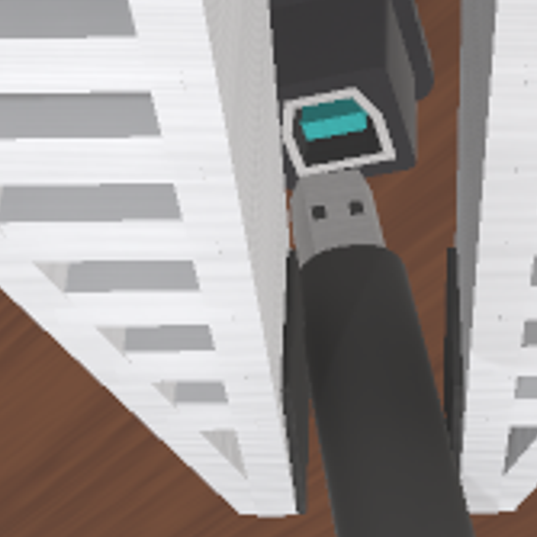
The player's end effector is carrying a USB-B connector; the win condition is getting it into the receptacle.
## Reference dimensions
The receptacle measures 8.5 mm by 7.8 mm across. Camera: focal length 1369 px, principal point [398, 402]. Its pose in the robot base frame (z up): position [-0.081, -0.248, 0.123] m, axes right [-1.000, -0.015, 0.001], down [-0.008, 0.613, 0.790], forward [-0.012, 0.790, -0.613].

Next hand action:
Swing the USB-B connector's rear end 10° to the left and 3° further from the camera, pivoting on its tip. Turn it 14° anticlockwise, as seen from its rear end. Then slide it straight in.
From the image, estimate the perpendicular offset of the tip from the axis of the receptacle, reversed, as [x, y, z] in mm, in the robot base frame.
[0.0, 0.0, 0.0]
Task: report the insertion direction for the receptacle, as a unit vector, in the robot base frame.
[0.00, 0.00, -1.00]
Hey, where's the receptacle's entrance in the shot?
[333, 131]
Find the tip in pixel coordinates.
[330, 199]
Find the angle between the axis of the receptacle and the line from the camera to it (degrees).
41
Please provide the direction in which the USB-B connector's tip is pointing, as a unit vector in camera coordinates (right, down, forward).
[-0.18, -0.75, 0.63]
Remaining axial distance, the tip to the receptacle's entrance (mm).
9.9 mm
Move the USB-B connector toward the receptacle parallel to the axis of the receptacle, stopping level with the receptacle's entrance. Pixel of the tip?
[333, 131]
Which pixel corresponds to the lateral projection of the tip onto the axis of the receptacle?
[331, 199]
